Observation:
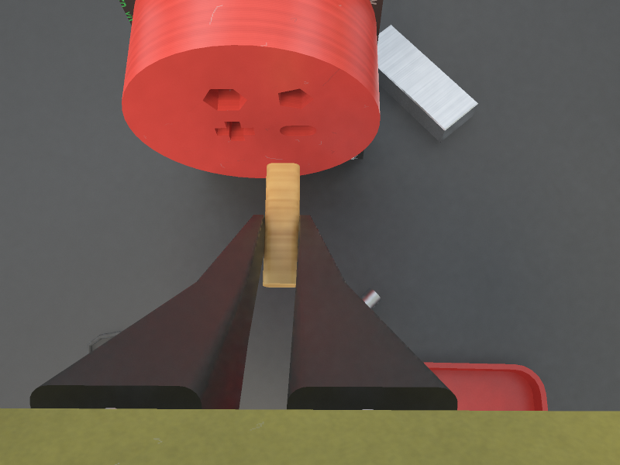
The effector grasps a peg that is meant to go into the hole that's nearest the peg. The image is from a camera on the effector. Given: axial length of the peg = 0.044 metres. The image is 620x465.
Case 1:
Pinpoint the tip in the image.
(283, 166)
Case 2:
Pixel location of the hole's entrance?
(298, 130)
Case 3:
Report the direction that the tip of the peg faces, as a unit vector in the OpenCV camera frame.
[0.00, -0.95, 0.32]
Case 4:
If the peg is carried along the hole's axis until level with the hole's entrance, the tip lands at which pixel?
(284, 130)
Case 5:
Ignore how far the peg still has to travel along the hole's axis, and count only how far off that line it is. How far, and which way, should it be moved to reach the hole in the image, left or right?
5.2 mm right
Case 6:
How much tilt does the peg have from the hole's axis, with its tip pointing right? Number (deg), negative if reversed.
0
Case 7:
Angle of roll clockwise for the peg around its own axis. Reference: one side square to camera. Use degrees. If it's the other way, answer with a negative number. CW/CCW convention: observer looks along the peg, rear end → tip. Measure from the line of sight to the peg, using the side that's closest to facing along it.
-3
